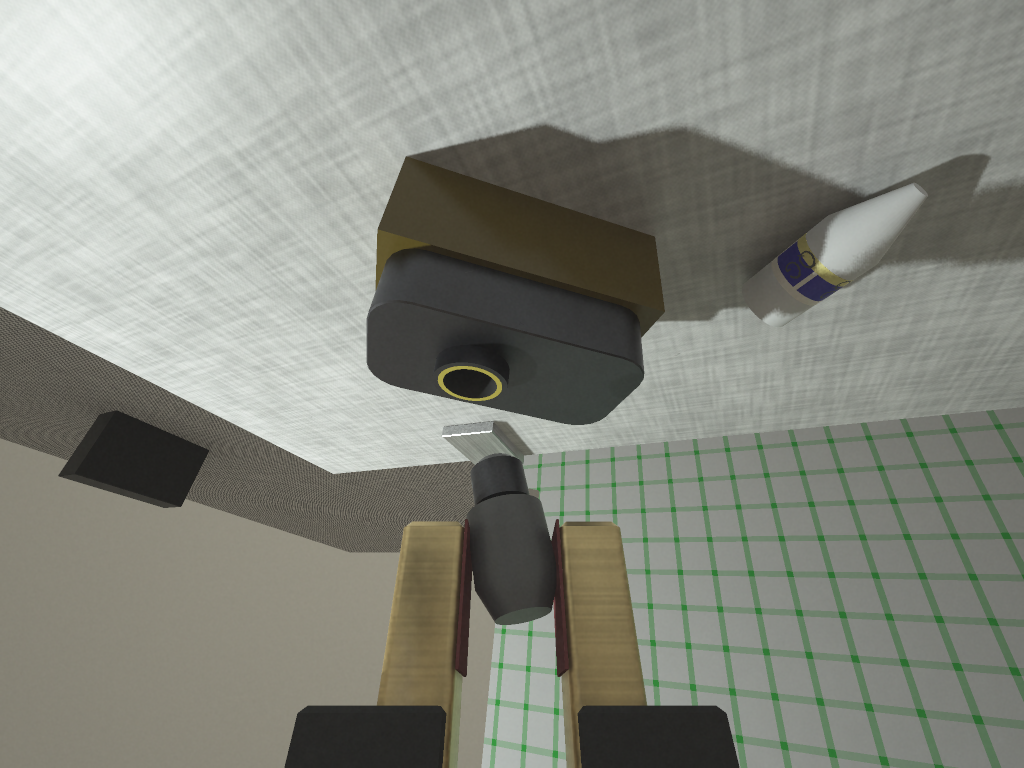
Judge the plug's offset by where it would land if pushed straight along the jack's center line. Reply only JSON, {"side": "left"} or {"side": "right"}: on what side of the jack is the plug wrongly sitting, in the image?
{"side": "right"}
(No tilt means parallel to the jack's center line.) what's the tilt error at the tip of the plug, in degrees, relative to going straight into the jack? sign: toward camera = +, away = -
-10°
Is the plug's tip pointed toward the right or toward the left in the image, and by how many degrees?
Toward the left, 14°
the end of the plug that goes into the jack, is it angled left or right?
left
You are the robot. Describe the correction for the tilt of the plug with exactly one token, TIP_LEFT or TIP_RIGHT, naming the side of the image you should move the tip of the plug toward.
TIP_RIGHT
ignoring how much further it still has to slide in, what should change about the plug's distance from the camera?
make it closer
